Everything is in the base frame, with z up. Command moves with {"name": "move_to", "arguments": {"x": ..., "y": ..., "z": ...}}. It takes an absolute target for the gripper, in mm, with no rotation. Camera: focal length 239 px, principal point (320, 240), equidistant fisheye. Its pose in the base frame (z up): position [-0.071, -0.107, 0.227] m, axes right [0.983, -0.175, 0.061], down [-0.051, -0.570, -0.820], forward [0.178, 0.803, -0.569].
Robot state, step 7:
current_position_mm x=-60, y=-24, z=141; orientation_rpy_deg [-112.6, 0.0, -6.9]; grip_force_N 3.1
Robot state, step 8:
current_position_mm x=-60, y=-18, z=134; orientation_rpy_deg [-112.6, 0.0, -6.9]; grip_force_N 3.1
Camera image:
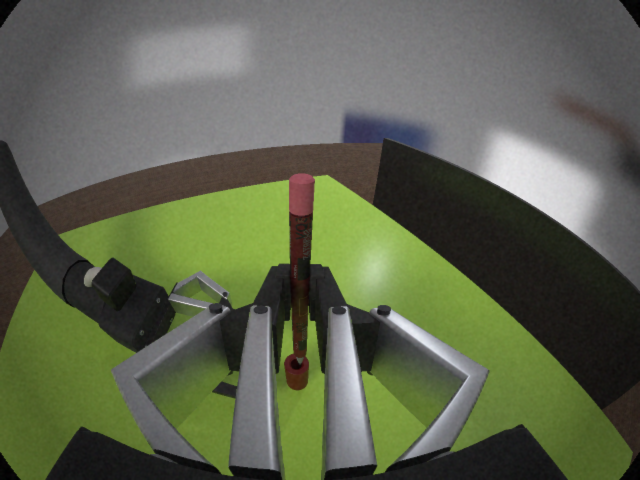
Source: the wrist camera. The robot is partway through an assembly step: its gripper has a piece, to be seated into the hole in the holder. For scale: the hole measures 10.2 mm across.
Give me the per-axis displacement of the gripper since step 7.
x=0, y=6, z=-7
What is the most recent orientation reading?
[-112.6, 0.0, -6.9]
